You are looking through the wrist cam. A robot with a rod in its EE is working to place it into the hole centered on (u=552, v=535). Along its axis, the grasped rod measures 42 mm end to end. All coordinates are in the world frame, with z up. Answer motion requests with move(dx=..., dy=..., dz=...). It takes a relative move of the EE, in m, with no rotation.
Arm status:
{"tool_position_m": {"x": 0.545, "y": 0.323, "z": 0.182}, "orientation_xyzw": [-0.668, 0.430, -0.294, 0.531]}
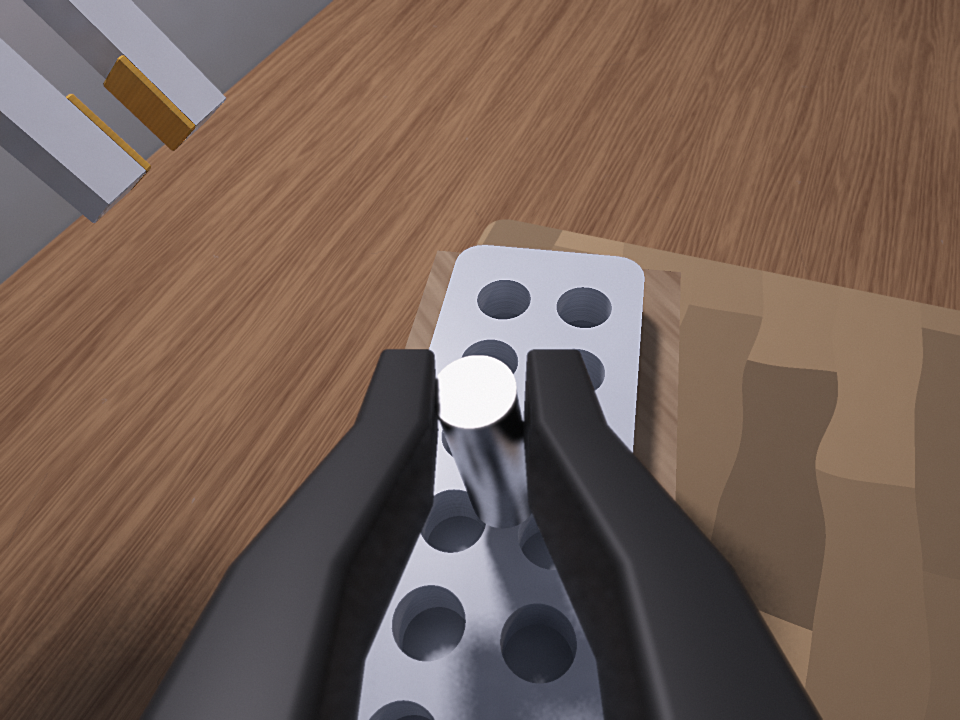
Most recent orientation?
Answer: [-0.668, 0.430, -0.294, 0.531]
